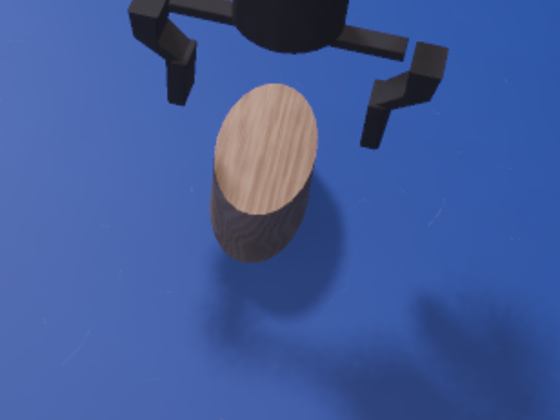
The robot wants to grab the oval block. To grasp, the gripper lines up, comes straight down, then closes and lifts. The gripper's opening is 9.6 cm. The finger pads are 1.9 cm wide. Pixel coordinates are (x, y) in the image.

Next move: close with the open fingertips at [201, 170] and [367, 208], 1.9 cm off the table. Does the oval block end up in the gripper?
Yes
